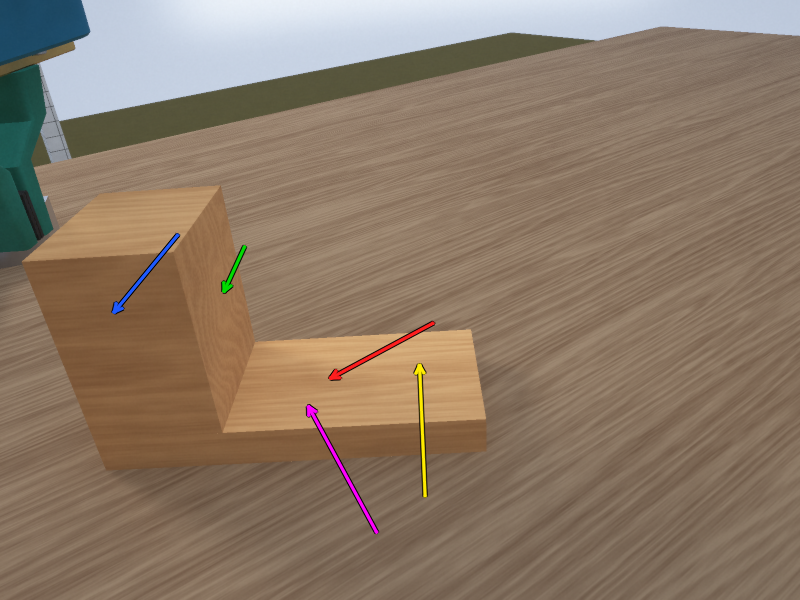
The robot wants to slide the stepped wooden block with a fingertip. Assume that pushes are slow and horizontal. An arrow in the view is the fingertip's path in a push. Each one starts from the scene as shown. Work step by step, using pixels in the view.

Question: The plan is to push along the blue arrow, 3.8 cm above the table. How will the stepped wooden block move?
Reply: Center of mass: [217, 343]
Path: [177, 235] to [114, 311]
Looking along the push, its line passes 3.5 cm right of the center of mass.
Pushing on the right turns it counterclockwise.
Answer: It slides, and turns counterclockwise by about 35° (seen from above).

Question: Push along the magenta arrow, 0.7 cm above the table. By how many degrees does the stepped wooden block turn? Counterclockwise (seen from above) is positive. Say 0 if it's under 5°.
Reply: Center of mass: [217, 343]
Path: [376, 532] to [308, 406]
Looking along the push, its line passes 2.2 cm right of the center of mass.
Pushing on the right turns it counterclockwise.
Answer: 26

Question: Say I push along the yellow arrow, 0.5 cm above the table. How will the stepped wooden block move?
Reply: Center of mass: [217, 343]
Path: [425, 495] to [419, 365]
Looking along the push, its line passes 6.4 cm right of the center of mass.
Pushing on the right turns it counterclockwise.
Answer: It slides, and turns counterclockwise by about 35° (seen from above).
